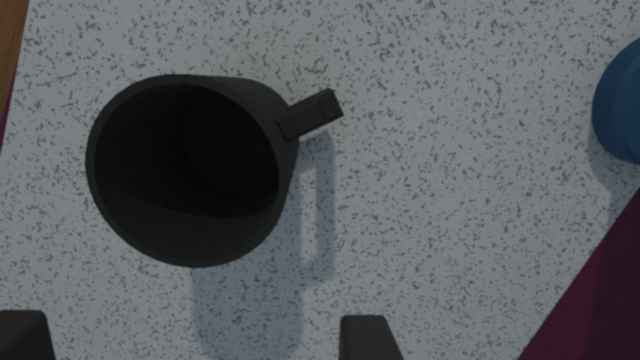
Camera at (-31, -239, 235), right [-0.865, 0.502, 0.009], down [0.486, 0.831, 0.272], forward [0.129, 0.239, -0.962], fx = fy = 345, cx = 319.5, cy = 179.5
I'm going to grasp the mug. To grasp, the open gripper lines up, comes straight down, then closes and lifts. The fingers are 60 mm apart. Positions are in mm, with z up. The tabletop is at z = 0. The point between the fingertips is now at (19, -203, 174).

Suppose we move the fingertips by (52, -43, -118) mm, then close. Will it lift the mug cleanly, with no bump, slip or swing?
Yes
